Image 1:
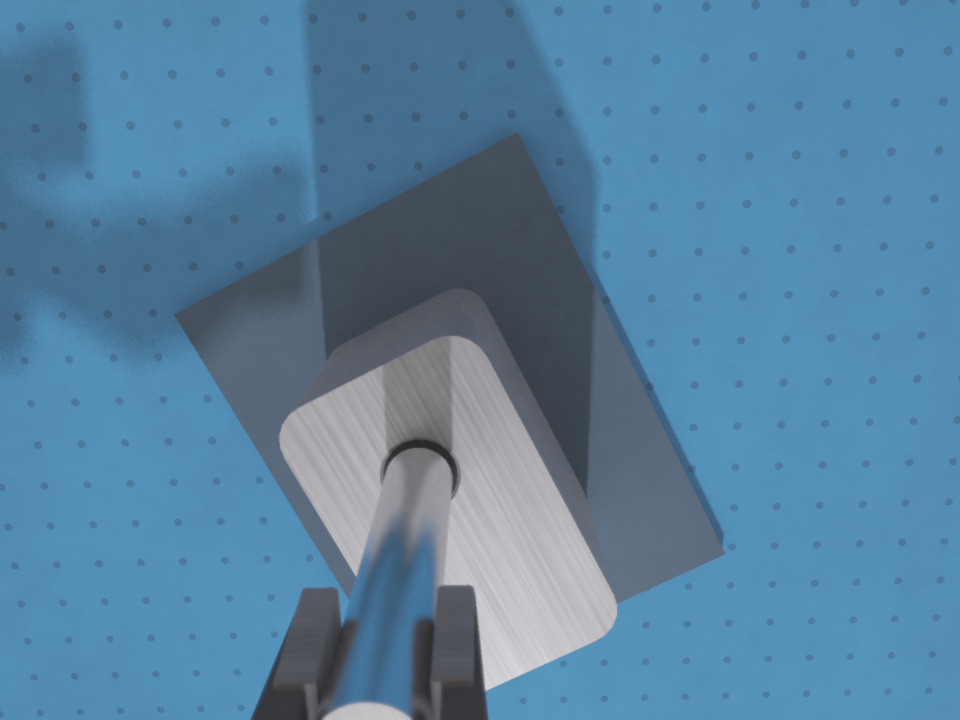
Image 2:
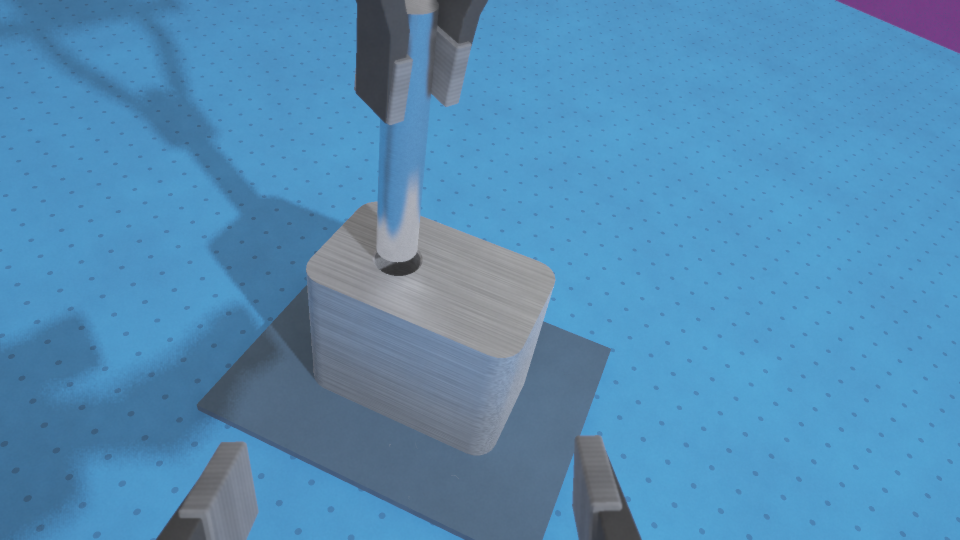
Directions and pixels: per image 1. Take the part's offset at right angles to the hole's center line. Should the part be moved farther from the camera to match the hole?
Yes
